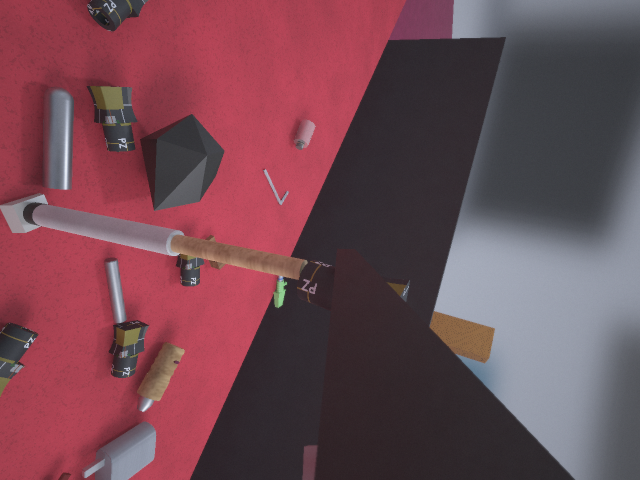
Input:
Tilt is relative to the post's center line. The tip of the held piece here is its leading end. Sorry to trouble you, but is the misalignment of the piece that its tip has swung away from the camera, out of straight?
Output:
Yes
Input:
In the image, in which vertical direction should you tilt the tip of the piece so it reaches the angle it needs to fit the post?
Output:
Down
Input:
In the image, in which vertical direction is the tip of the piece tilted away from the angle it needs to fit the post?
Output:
Up
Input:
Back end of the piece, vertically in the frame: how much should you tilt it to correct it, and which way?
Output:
7°, up
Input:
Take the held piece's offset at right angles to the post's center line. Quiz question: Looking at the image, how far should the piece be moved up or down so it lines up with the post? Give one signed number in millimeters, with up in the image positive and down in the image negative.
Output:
+3.5 mm
